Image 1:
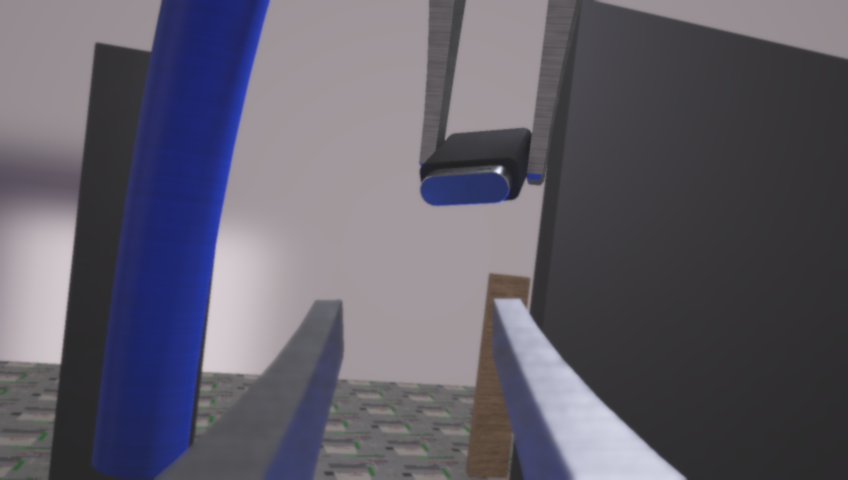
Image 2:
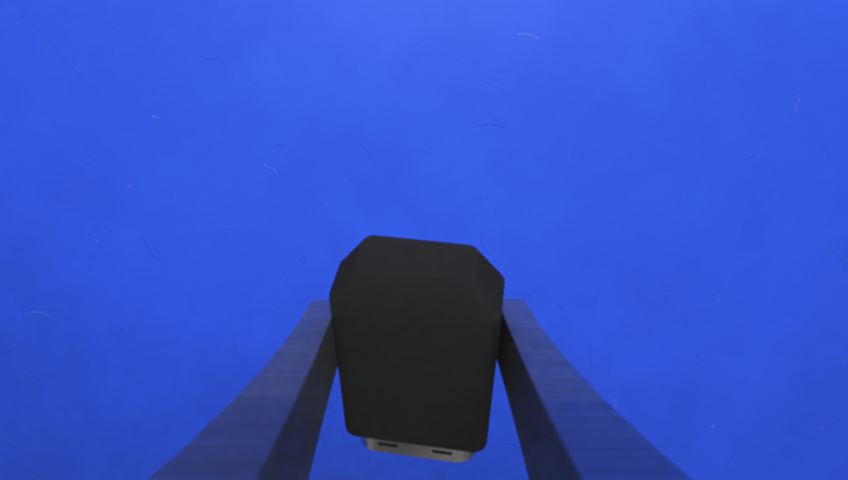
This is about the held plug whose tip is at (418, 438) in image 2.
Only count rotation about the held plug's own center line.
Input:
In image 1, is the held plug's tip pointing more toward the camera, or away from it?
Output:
toward
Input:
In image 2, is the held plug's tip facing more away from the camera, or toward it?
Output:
away
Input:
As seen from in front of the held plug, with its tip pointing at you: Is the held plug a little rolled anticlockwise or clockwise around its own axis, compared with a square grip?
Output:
anticlockwise
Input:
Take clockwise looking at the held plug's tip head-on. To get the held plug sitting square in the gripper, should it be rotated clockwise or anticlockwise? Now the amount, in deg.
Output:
9.2° clockwise
